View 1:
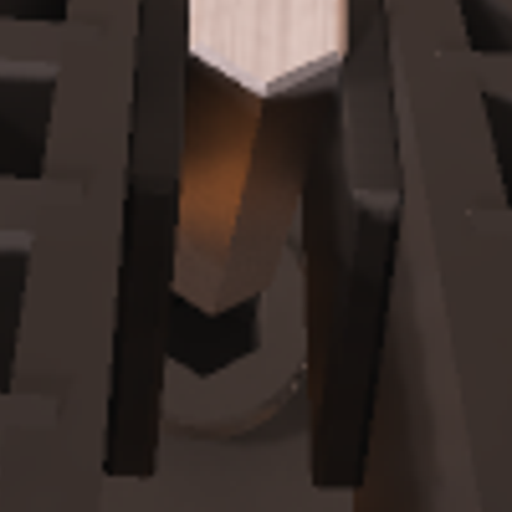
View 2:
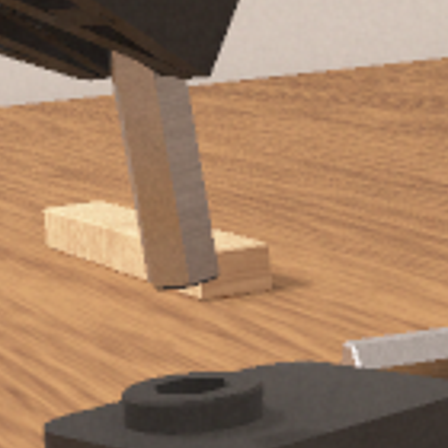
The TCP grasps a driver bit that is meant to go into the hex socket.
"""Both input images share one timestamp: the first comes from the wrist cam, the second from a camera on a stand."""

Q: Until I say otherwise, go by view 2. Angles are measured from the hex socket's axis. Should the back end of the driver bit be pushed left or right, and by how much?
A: Right, 4.7°
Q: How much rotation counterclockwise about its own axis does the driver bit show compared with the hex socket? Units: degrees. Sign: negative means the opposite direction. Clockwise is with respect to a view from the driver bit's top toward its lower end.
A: -0.8
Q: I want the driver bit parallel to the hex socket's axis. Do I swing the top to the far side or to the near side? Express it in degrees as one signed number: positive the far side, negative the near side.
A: 3.4
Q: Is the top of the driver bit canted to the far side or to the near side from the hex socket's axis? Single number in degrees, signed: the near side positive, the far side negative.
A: 3.4
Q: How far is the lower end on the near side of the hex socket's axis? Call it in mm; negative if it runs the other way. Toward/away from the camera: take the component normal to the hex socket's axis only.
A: 0
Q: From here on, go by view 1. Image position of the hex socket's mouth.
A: (205, 312)
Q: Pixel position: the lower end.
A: (216, 253)
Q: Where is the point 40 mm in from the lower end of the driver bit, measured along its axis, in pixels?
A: (259, 53)
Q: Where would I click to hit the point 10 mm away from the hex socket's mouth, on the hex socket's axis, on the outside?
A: (214, 263)
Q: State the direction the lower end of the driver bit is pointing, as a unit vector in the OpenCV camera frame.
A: [-0.09, 0.44, 0.89]
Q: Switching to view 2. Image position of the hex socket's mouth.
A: (191, 385)
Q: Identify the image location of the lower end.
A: (184, 281)
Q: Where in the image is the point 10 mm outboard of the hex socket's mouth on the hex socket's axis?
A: (183, 293)
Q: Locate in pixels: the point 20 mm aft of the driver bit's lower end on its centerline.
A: (151, 95)
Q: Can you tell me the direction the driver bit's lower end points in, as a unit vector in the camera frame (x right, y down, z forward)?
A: [0.17, 0.96, 0.23]
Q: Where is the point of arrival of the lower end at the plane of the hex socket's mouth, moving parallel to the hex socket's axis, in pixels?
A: (193, 385)
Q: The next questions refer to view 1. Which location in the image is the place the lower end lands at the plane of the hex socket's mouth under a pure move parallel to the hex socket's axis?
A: (205, 309)
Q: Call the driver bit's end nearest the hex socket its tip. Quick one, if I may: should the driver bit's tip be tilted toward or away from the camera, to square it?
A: Toward
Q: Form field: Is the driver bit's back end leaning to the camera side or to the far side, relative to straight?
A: The back end leans 5.8° to the camera side.
